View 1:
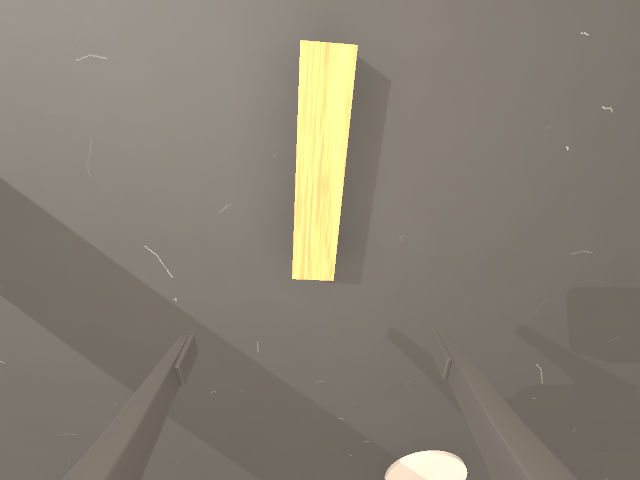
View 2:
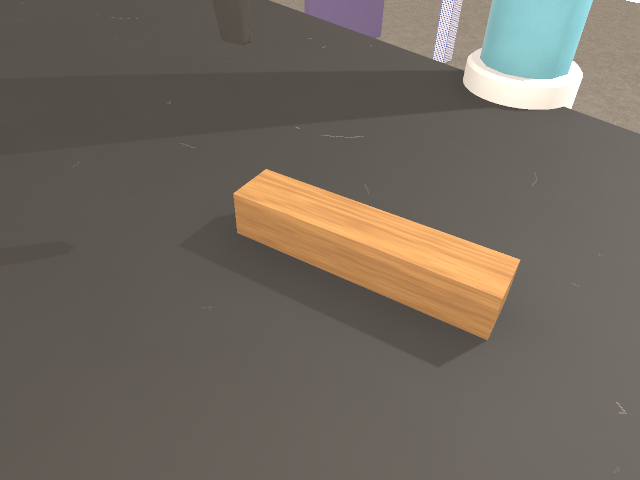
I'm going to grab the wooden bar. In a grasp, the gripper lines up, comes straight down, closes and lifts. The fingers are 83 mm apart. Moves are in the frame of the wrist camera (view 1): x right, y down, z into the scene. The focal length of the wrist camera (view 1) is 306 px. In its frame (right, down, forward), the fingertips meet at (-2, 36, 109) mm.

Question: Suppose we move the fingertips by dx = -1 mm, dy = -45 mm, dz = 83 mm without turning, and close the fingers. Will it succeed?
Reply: Yes

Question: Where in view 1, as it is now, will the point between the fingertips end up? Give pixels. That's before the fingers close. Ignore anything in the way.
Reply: (314, 226)
